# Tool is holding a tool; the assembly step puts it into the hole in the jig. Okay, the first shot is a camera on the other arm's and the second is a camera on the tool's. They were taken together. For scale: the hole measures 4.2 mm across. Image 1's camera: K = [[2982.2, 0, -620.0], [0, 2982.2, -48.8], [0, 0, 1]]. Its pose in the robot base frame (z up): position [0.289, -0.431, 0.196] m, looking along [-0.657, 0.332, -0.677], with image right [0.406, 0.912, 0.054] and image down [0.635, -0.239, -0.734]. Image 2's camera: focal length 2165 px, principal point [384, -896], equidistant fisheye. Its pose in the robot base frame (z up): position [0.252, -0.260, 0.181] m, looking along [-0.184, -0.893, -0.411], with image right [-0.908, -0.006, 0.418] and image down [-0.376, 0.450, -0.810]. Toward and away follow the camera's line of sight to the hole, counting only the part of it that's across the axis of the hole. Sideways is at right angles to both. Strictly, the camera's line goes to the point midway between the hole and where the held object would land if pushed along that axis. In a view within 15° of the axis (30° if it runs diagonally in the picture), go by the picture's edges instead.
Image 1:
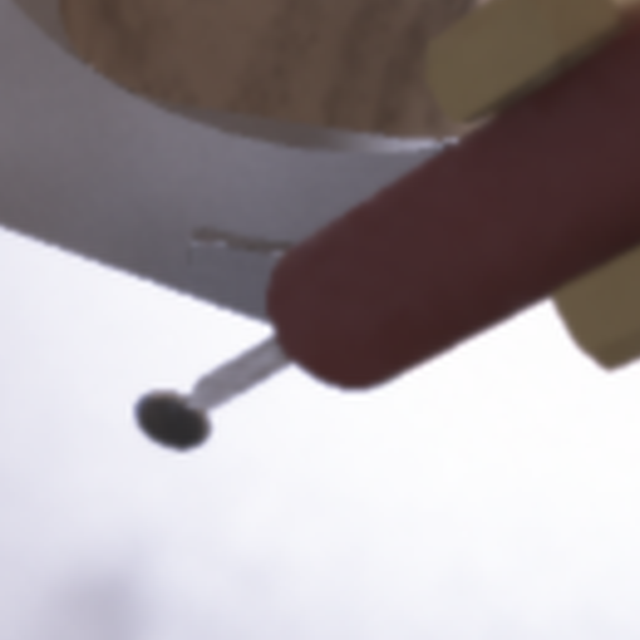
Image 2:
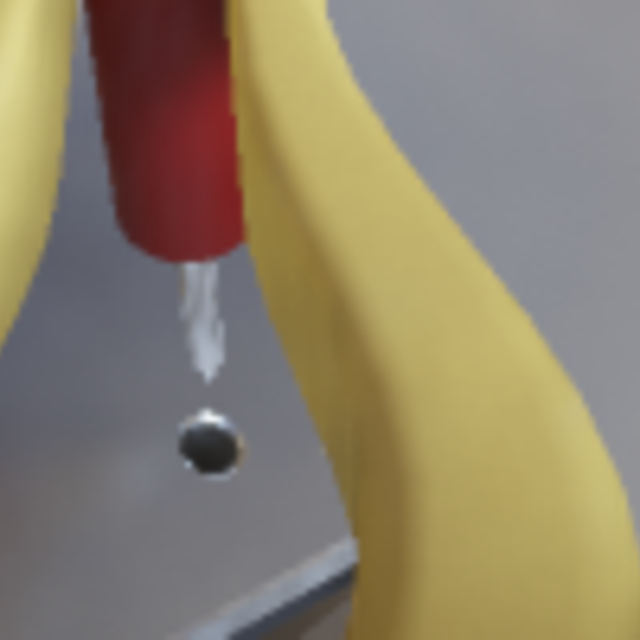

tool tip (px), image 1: [186, 405]
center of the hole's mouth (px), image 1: [172, 420]
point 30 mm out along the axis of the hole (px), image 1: [299, 79]
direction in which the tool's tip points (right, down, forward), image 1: [-0.17, 0.38, 0.91]
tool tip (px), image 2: [208, 379]
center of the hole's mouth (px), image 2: [212, 445]
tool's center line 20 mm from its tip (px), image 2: [188, 207]
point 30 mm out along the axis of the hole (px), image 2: [401, 240]
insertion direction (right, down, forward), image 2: [-0.42, 0.81, 0.41]
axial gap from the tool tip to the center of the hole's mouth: 5.2 mm
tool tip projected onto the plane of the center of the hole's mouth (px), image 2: [181, 410]
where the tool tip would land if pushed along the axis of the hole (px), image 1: [166, 459]

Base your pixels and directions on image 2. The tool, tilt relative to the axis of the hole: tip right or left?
right

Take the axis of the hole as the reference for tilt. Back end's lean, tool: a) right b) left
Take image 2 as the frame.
b

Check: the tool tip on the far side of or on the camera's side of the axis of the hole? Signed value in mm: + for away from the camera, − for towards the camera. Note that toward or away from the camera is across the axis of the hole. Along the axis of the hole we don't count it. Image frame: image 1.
-3.2

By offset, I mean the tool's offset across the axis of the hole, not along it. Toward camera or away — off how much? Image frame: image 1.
3.2 mm toward the camera.

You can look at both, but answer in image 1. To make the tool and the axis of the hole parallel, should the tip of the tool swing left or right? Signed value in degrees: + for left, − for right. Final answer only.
-17

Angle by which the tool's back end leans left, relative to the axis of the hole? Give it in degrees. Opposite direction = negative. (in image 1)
-17
